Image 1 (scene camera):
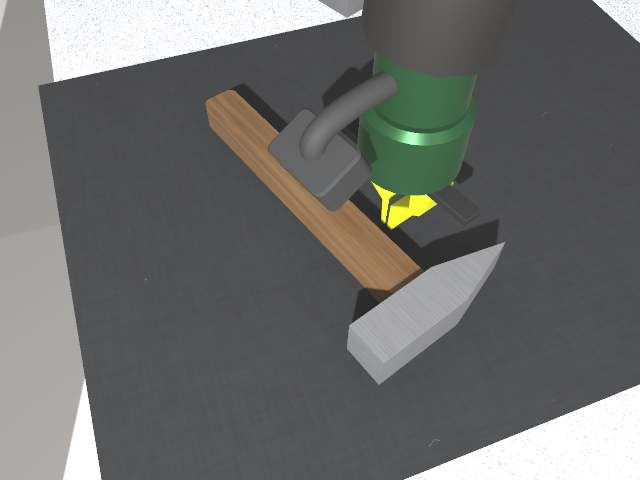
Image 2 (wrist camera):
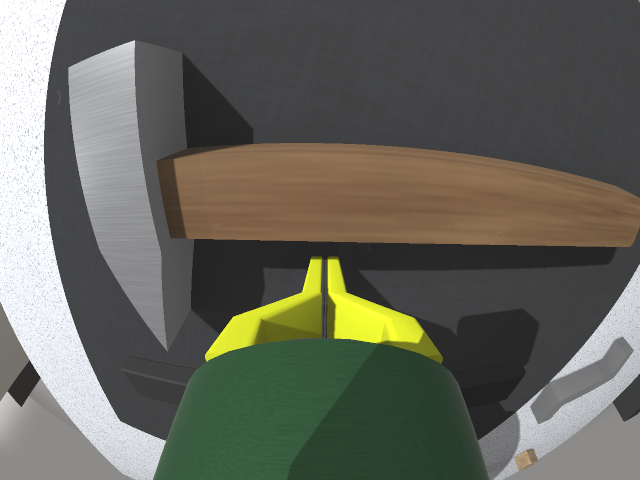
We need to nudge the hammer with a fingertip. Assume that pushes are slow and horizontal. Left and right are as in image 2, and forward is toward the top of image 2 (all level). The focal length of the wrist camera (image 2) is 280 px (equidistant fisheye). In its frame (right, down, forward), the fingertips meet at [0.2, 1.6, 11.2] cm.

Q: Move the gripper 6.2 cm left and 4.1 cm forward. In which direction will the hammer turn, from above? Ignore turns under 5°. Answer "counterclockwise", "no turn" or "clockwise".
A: no turn

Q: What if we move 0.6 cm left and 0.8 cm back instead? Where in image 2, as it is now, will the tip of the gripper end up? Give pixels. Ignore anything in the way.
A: [310, 295]

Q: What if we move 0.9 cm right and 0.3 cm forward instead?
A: [346, 273]
